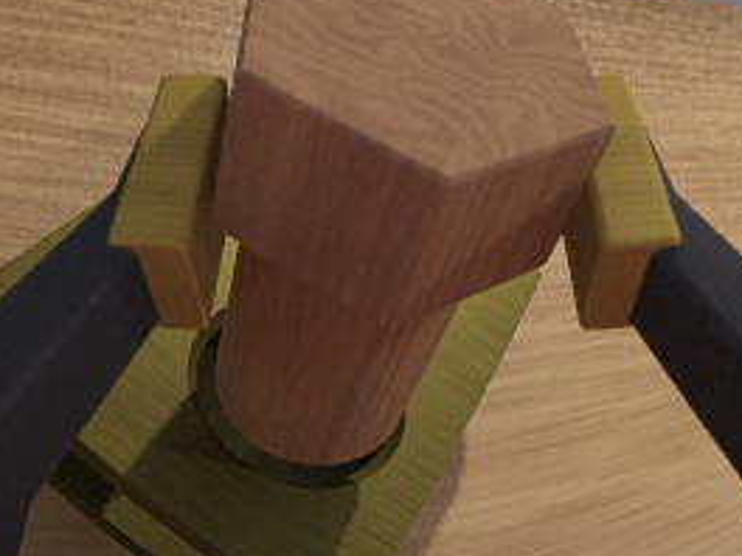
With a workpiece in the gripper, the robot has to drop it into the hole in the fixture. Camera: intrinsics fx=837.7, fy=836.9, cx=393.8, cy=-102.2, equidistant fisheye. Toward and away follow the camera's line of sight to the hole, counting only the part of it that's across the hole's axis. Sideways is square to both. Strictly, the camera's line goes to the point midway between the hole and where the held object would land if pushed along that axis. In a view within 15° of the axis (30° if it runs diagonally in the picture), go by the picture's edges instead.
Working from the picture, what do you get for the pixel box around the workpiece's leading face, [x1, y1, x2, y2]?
[214, 309, 403, 465]
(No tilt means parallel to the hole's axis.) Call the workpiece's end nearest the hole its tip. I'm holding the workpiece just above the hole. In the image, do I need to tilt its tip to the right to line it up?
No
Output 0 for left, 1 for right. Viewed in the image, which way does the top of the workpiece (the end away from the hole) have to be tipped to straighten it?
1
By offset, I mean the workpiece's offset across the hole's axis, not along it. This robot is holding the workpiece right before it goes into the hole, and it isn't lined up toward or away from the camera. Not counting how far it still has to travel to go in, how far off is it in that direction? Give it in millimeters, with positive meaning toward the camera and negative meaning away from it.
+1.9 mm
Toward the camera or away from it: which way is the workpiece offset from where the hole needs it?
Toward
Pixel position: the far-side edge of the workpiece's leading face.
(353, 323)
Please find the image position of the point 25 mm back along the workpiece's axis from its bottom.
(341, 292)
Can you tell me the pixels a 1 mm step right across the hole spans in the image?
6.0
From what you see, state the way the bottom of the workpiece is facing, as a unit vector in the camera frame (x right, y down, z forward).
[-0.24, 0.89, 0.40]
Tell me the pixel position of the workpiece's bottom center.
(310, 382)
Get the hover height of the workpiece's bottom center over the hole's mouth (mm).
5.4
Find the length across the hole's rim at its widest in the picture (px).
206
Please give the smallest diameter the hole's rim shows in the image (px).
160
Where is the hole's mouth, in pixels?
(300, 387)
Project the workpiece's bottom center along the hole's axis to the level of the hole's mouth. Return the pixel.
(299, 397)
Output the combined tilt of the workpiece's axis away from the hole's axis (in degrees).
10
